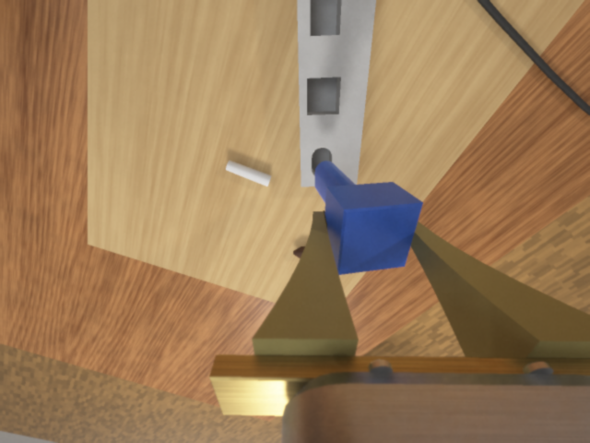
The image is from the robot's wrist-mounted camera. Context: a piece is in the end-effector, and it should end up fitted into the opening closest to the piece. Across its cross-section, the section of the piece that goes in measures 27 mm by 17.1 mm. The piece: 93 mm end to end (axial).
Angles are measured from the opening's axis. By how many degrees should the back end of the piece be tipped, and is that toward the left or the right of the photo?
10°, toward the left.
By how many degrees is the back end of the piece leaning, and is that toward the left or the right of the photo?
10°, toward the right.
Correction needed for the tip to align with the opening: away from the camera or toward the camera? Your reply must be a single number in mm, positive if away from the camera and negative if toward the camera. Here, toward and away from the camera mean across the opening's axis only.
-1
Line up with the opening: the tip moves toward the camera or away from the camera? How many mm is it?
1 mm toward
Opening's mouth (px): (321, 163)
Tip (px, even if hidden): (324, 176)
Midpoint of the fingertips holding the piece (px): (358, 214)
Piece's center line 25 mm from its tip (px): (334, 188)
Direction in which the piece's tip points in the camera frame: [-0.17, -0.50, 0.85]
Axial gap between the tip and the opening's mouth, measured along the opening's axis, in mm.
Can't tell exactly from this far: roughly 25 to 49 mm. A closer look would help.
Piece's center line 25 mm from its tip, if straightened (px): (327, 189)
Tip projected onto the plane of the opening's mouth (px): (321, 164)
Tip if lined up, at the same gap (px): (325, 175)
